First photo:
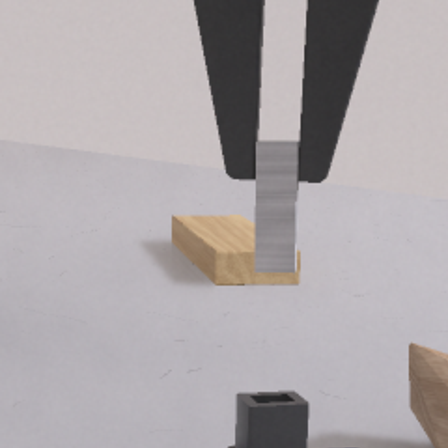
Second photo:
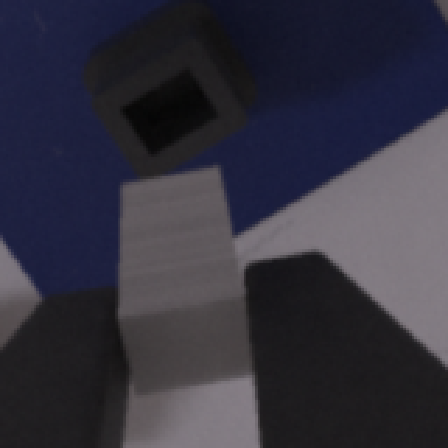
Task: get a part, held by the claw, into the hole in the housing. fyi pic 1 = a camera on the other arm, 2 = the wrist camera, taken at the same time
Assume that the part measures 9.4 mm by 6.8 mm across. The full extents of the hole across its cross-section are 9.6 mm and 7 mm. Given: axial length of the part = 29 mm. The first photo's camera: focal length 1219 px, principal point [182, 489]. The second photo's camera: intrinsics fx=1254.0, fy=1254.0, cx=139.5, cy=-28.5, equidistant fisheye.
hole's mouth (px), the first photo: [272, 398]
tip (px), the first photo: [275, 270]
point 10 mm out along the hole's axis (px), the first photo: [274, 358]
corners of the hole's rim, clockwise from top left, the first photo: [249, 395], [287, 394], [295, 401], [257, 403]
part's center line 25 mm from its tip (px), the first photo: [277, 160]
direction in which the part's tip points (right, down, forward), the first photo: [0.01, 0.95, 0.30]
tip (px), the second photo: [177, 208]
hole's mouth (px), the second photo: [169, 112]
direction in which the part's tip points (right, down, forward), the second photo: [0.00, -0.17, 0.98]
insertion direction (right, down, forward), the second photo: [0.02, -0.15, 0.99]
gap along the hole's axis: 30.6 mm
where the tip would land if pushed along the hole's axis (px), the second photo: [176, 122]
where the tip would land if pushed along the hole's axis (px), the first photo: [270, 397]
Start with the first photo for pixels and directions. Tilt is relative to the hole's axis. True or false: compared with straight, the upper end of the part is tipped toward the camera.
False
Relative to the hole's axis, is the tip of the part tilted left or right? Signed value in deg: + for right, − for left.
1.2
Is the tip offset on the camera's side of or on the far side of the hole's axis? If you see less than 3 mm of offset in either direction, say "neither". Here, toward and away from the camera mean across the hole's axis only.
neither
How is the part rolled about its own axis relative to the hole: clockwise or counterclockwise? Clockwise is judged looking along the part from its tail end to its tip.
clockwise
